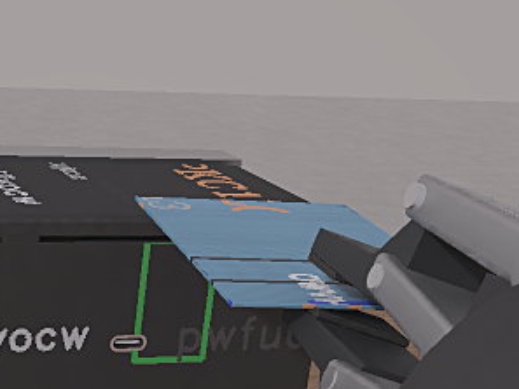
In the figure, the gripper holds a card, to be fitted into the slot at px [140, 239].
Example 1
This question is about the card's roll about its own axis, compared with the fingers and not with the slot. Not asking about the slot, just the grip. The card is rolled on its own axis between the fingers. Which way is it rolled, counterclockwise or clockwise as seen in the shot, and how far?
Counterclockwise, 17°
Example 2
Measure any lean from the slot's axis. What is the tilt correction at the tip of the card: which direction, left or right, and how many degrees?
Left, 10°
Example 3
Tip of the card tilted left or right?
Right
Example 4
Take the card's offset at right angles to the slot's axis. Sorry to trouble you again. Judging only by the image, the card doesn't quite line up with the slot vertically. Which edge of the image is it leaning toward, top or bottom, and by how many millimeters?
Top, 11.6 mm
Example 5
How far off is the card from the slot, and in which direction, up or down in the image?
11.6 mm up
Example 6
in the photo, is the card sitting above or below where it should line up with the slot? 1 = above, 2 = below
1
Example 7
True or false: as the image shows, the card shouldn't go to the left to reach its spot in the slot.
False
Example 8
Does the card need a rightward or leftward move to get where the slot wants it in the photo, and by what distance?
Leftward, 20.9 mm
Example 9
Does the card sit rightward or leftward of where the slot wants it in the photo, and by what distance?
Rightward, 20.9 mm
